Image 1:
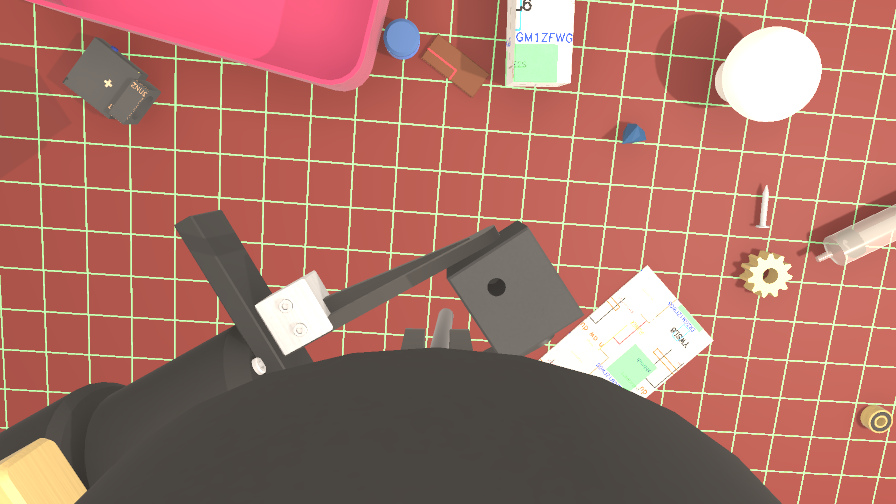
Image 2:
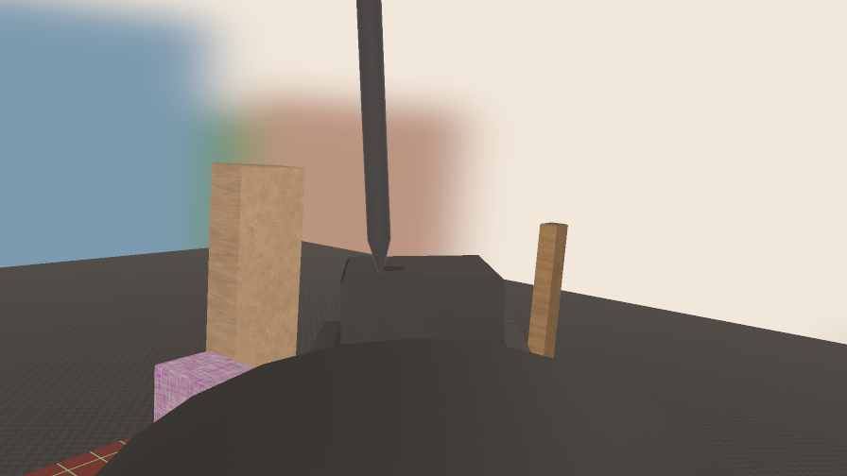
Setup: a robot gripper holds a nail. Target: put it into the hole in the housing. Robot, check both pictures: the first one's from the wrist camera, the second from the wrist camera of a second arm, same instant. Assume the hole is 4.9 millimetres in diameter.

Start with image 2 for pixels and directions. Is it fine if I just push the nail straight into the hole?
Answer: No. Swing the nail's rear end 2 deg farther from the camera, pivoting on its tip. Shift the nail 0.002 m right and 0.015 m farther from the camera. Then guide it straight in.
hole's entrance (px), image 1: (496, 287)
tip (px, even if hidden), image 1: (446, 311)
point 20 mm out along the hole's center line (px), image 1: (503, 301)
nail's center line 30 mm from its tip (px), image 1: (441, 338)
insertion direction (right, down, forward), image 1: [0.00, -0.12, 0.99]
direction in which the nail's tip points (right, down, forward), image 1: [0.04, -0.11, 0.99]
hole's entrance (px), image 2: (391, 268)
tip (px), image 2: (380, 273)
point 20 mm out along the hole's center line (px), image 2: (390, 161)
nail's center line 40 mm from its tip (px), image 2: (369, 20)
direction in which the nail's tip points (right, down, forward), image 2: [0.03, 0.99, 0.17]
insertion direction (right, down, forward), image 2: [0.00, 0.99, 0.13]
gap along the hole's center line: 0.002 m
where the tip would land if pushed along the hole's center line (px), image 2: (380, 284)
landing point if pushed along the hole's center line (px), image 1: (446, 309)
